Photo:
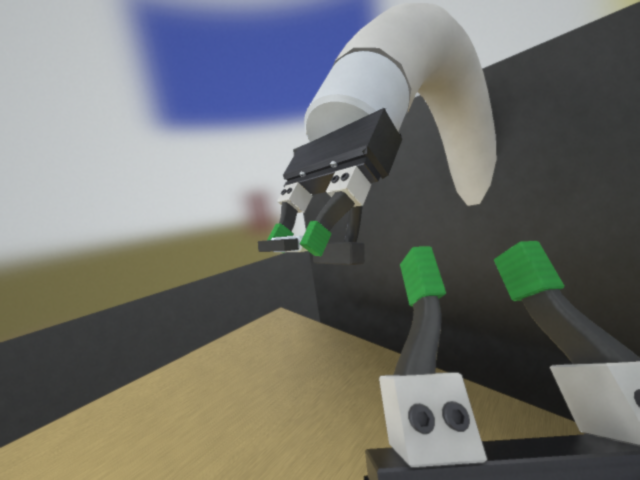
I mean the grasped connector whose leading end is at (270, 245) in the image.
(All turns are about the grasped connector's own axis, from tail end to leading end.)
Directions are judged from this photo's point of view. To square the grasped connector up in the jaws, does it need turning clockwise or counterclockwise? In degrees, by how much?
clockwise, 3°
